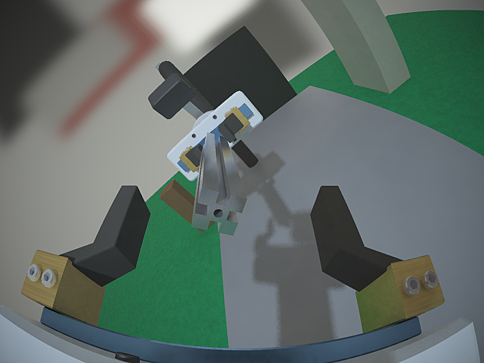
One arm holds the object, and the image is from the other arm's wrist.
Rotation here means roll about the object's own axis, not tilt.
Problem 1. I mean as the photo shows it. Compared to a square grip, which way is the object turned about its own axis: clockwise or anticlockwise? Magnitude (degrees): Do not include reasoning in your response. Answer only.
32° anticlockwise
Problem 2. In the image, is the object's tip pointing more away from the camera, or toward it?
toward
